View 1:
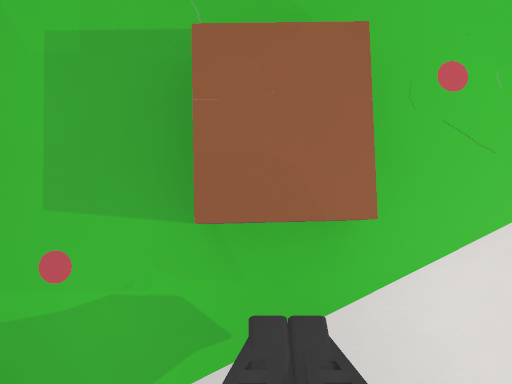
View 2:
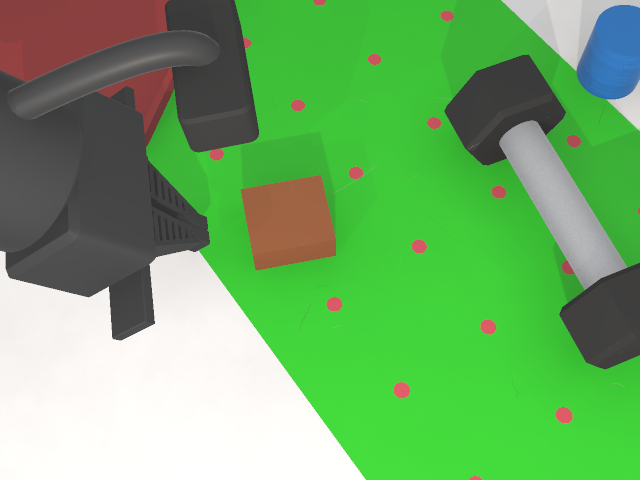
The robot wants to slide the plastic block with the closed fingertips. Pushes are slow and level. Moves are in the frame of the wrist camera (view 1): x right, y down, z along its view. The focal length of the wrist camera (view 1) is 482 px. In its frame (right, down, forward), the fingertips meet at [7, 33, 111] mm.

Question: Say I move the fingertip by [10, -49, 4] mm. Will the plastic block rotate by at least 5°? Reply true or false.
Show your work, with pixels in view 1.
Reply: The push goes from [286, 333] to [326, 124].
In view 1, it goes mostly up.
The center of mass is at [280, 129].
The push's line passes right of the center of mass.
Pushing up, right of the center of mass, turns it counterclockwise.
Answer: true

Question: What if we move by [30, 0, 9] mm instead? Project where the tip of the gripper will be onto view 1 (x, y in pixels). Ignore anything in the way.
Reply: [405, 322]
